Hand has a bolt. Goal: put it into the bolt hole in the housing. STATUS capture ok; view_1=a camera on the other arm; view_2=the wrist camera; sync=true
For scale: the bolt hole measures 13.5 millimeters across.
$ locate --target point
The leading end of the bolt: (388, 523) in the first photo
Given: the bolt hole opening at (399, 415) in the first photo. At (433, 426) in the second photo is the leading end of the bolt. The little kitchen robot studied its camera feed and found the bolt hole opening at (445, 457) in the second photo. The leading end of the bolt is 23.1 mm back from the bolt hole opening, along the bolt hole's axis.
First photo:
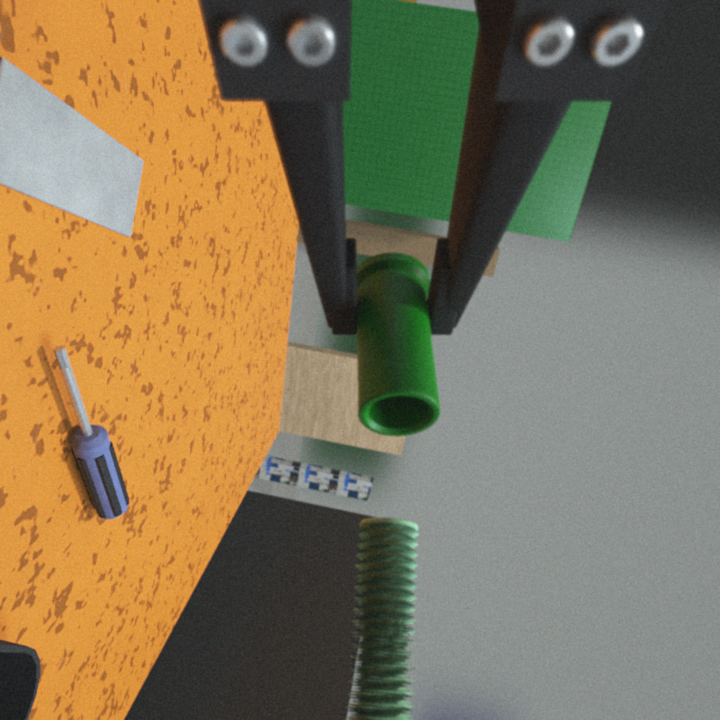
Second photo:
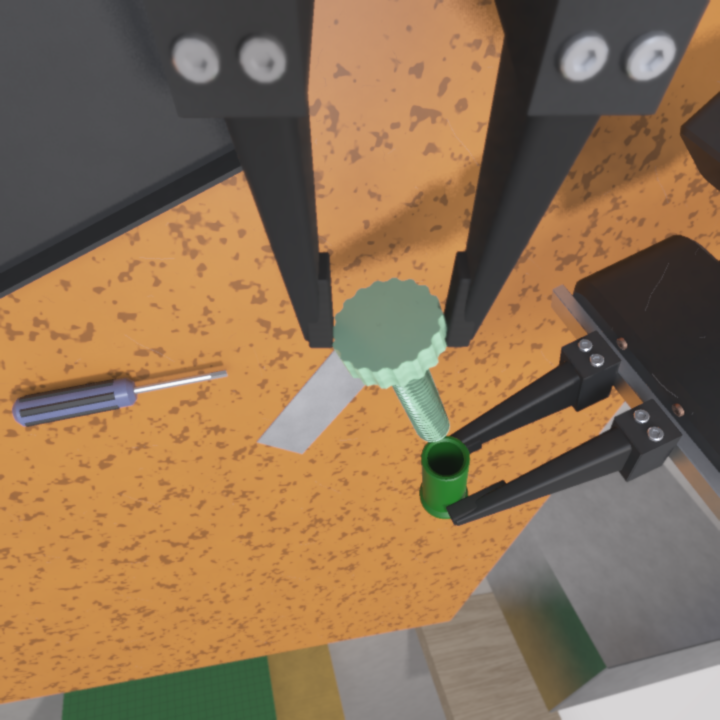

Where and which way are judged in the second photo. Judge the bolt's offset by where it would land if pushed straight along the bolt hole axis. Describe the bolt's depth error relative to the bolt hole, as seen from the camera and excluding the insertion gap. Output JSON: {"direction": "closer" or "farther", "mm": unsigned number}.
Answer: {"direction": "farther", "mm": 1.2}
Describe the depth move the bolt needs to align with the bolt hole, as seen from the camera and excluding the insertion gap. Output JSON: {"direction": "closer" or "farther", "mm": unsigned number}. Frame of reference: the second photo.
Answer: {"direction": "closer", "mm": 1.2}
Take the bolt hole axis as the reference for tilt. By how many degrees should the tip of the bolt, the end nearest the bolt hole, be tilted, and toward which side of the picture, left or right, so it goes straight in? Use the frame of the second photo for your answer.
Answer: 11° to the left
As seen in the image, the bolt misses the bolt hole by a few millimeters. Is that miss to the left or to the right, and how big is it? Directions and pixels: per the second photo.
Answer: To the left, 4.6 mm
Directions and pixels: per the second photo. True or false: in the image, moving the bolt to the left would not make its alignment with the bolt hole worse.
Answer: False
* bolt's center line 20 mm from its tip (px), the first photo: (383, 636)
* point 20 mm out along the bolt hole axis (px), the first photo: (405, 501)
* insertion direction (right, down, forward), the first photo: [-0.01, -0.78, 0.63]
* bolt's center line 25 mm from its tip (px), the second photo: (416, 390)
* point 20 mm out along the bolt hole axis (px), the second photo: (446, 434)
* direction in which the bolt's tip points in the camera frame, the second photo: [0.30, 0.53, 0.79]
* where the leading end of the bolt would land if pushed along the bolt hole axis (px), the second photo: (432, 453)
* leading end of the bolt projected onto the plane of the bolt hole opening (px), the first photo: (384, 424)
